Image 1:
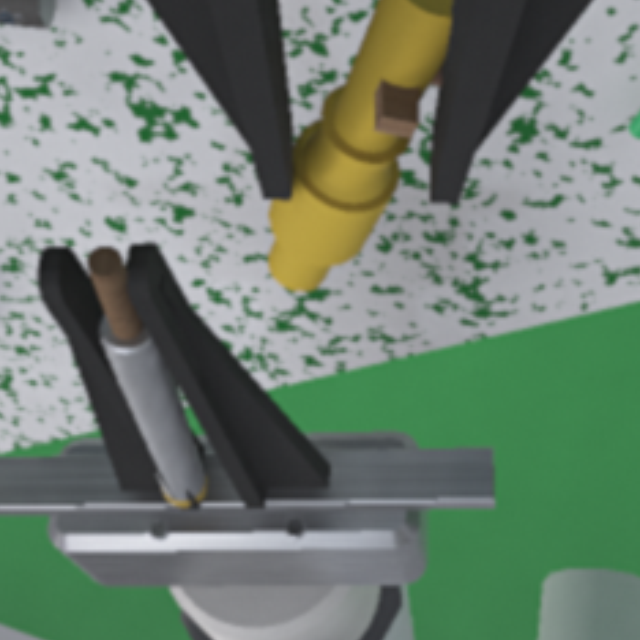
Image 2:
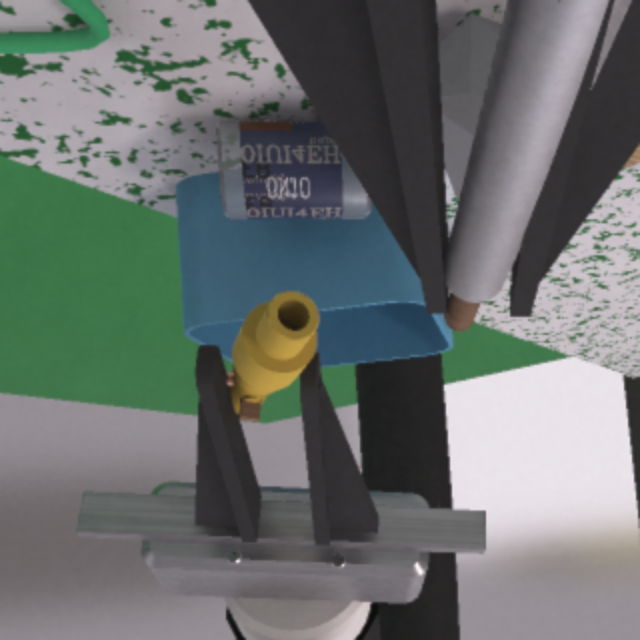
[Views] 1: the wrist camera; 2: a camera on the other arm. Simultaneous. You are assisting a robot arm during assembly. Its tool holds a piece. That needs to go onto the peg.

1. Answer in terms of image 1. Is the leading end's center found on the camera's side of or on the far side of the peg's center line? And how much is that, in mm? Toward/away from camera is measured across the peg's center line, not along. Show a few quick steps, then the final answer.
Image 1: leading end at (297, 265), peg at (104, 260)
Image 2: leading end at (293, 315), peg at (459, 317)
Let g be the gap along the axis, d the offset away from image 1's camera, and s the offset to the right in image 1
s ≈ 29.8 mm
In image 1 it looks -10.0 mm out along the axis: 0.54 g + 0.83 d - 0.12 s = -10.0
In image 2 it looks 10.0 mm out along the axis: 0.34 g - 0.94 d + 0.02 s = 10.0
Solving: g = 2.2 mm, d = -9.2 mm
Final answer: camera's side, 9.2 mm
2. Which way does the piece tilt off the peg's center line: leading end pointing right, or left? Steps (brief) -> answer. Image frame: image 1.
Leading end at (297, 265)
50 mm back along its center line: (392, 71)
If it were straight, that would be at (282, 52)
The difference has a component of 103.2 px right
At about 8.22 px/mm, that's 103.2 / 8.22 = 12.6 mm
Its rear end leans asin(12.6 / 50) = 15° that way, so its leading end points left
Final answer: left
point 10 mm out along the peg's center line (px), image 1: (92, 227)
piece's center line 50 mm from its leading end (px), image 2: (253, 379)
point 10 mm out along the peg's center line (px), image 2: (453, 332)
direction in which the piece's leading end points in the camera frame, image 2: [0.38, -0.14, -0.91]
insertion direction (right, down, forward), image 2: [0.12, -0.14, -0.98]
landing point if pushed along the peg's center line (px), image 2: (292, 311)
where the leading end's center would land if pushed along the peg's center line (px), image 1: (297, 272)
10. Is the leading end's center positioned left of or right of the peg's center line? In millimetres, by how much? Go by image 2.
left, 31.2 mm
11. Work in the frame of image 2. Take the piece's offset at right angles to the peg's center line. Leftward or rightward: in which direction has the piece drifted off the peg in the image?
Leftward
